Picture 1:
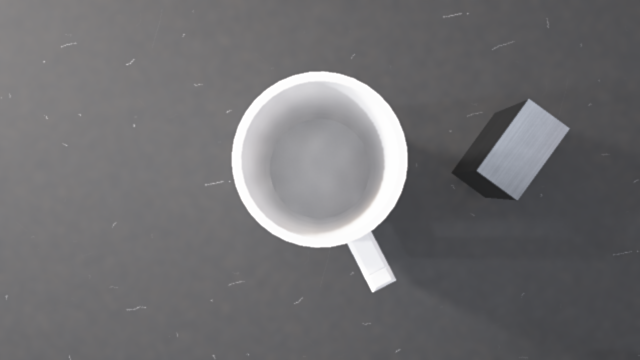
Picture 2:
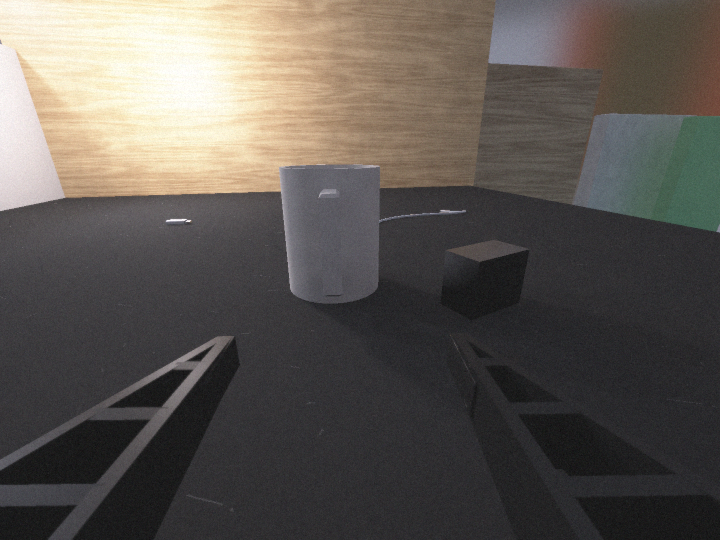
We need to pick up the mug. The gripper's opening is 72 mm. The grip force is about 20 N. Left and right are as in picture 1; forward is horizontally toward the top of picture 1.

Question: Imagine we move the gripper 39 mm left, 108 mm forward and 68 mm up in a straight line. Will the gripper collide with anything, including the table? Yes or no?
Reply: No
